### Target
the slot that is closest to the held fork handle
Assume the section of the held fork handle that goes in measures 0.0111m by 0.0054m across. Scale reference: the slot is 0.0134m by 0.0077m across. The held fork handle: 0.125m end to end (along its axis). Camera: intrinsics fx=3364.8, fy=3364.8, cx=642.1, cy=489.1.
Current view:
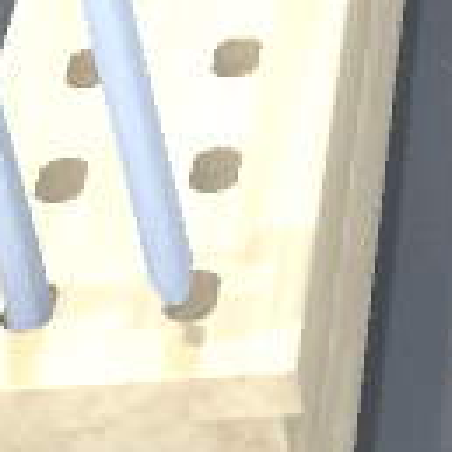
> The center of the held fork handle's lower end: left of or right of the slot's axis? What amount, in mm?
Left, 1.9 mm

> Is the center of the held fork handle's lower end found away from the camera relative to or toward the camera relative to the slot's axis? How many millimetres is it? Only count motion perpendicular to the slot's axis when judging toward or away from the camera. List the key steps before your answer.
Lower end at (177, 294), slot at (191, 295)
Gap along the axis ≈ 5.8 mm
Pushed straight in, it lands at (184, 328)
Its miss has a component of 31.2 px toward the camera
Scale that way ≈ 3.81 px/mm
Offset = 31.2 / 3.81 = 8.2 mm
Answer: Toward, 8.2 mm

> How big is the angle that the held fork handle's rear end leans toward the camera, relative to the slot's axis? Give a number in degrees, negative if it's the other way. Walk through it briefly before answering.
Lower end at (177, 294)
30 mm back along its center line: (130, 101)
If it were straight, that would be at (142, 108)
The difference has a component of 9.4 px away from the camera
At about 3.64 px/mm, that's 9.4 / 3.64 = 2.6 mm
Its rear end leans asin(2.6 / 30) = 5° that way, so its lower end points toward the camera
Answer: -5

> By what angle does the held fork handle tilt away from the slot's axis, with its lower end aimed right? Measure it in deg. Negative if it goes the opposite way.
3
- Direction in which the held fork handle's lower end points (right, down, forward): [0.14, 0.84, 0.53]
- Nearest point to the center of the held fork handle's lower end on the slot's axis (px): (185, 261)
